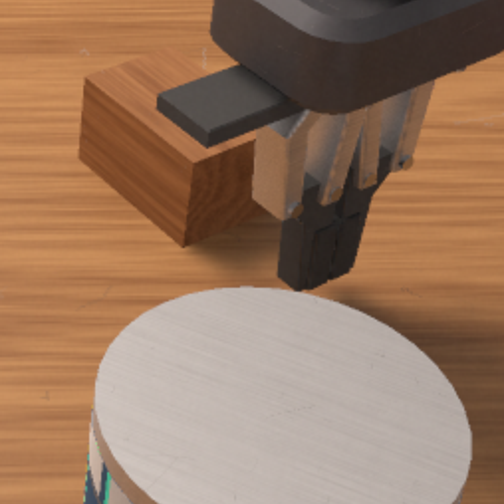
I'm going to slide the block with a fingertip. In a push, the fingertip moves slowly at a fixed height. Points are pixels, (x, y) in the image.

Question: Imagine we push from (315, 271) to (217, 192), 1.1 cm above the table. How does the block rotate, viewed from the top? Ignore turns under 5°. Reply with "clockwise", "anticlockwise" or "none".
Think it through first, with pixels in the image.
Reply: In the image, it goes mostly left.
The center of mass is at (177, 143). Projected to the push's height, it's at (175, 157).
The push's line passes through the center of mass.
Pushing left, through the center of mass, slides it with almost no turn.
Answer: none
